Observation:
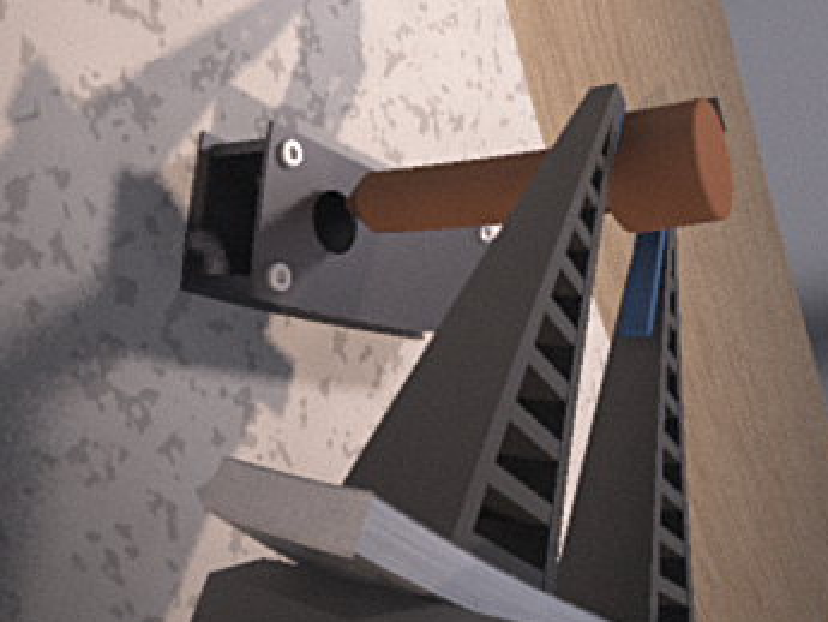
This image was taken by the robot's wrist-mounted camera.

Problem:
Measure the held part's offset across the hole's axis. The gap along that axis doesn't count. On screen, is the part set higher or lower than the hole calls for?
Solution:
higher
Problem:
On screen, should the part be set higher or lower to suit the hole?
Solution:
lower
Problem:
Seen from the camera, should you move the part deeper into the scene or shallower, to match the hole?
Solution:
Shallower
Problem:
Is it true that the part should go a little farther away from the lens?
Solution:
No
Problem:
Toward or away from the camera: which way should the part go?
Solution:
Toward the camera
